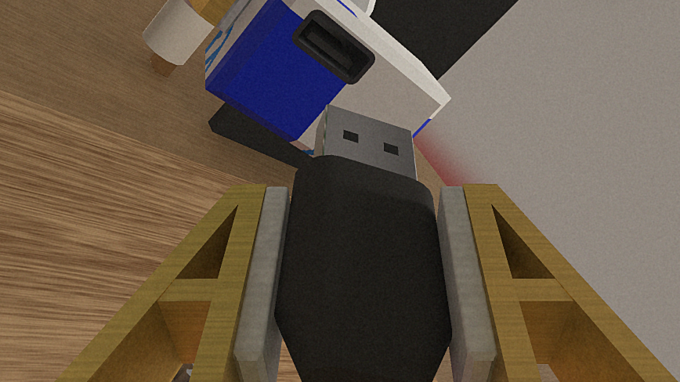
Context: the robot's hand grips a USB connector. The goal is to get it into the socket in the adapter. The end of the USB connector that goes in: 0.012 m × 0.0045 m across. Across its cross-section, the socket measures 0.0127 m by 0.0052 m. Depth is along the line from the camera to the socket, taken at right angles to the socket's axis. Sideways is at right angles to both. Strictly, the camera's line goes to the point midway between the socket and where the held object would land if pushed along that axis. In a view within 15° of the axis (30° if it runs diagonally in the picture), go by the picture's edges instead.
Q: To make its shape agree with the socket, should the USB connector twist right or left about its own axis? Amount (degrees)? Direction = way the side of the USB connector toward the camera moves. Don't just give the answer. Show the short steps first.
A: Across its leading end, its midline runs from [321, 116] to [405, 143]
Matched to the socket, that would run from [330, 103] to [396, 154]
So it's rolled about 22° left
=> 22 degrees right
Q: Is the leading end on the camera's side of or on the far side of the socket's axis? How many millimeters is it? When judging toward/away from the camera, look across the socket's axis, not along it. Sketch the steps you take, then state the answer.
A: Leading end at [364, 129], socket at [334, 48]
Gap along the axis ≈ 26.3 mm
Pushed straight in, it lands at [328, 56]
Its miss has a component of 3.4 px away from the camera
Scale that way ≈ 5.5 px/mm
Offset = 3.4 / 5.5 = 0.6 mm
=> 0.6 mm to the far side
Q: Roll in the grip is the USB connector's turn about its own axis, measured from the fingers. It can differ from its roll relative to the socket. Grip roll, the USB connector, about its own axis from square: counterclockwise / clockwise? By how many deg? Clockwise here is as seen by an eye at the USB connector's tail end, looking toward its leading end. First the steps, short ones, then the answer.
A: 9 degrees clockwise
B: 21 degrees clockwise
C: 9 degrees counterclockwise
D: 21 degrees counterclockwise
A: Across its leading end, its midline runs from [321, 116] to [405, 143]
Square in the fingers, that would run from [319, 130] to [409, 129]
So it's rolled about 21° clockwise
=> B
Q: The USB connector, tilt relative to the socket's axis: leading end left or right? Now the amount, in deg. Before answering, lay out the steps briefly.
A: Leading end at [364, 129]
30 mm back along its center line: [364, 321]
If it were straight, that would be at [443, 292]
The difference has a component of 84.0 px left
At about 11.13 px/mm, that's 84.0 / 11.13 = 7.5 mm
Its tail end leans asin(7.5 / 30) = 14° that way, so its leading end points right
=> 14 degrees right
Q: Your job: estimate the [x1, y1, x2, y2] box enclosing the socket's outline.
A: [296, 13, 371, 80]
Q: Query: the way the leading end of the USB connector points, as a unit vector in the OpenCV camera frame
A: [0.01, -0.64, 0.77]
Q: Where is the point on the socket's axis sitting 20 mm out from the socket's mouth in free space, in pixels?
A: [361, 100]
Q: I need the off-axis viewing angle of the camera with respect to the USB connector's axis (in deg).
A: 35
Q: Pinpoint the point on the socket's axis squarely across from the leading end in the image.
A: [372, 120]
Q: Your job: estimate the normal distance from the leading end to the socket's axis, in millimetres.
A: 1.7
